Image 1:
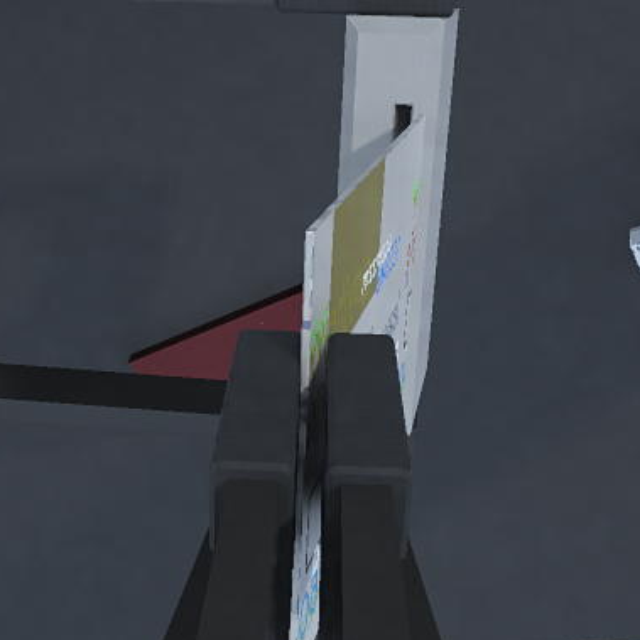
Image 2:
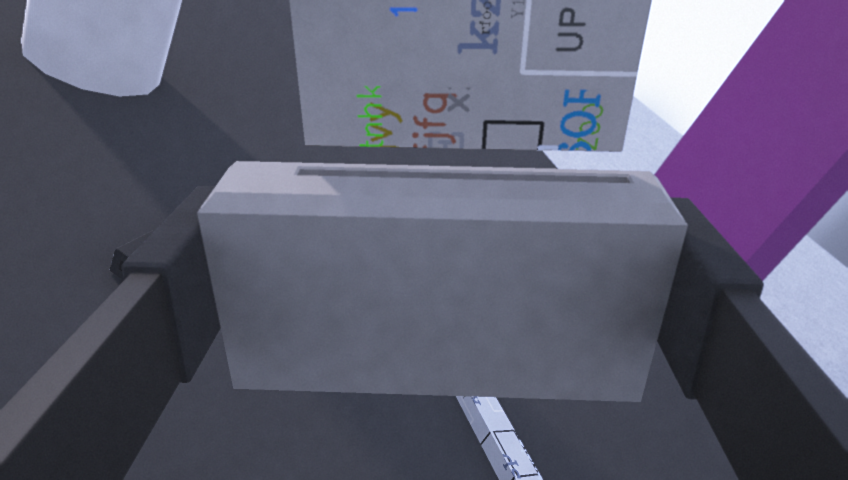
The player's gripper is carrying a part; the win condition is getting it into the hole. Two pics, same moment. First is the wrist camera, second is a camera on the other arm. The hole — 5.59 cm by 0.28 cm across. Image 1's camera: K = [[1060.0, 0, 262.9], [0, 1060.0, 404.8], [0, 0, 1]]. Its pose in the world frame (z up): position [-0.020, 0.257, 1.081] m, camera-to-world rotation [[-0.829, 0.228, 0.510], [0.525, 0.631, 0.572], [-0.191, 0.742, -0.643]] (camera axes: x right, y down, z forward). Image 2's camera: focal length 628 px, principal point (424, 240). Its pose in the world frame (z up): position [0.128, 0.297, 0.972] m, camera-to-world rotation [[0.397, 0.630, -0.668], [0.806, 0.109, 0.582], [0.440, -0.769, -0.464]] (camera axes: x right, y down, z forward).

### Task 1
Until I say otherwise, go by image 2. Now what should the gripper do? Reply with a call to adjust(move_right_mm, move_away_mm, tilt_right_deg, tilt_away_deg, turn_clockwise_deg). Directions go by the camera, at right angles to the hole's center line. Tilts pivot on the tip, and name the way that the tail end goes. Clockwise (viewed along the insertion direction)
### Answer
adjust(0.2, -3.7, 0, 2, 0)
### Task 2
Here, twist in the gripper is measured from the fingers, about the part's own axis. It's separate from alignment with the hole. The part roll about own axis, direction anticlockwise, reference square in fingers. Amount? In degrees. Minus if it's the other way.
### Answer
0
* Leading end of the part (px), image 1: (410, 269)
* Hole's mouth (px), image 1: (392, 263)
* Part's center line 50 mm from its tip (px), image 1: (360, 366)
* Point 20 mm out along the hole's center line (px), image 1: (377, 295)
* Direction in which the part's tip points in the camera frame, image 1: [0.26, -0.38, 0.89]
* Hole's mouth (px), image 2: (462, 174)
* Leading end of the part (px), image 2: (462, 148)
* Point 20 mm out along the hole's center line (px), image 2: (468, 55)
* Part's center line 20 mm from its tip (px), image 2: (467, 29)
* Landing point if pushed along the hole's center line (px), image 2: (461, 165)
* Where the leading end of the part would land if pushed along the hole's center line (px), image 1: (412, 265)
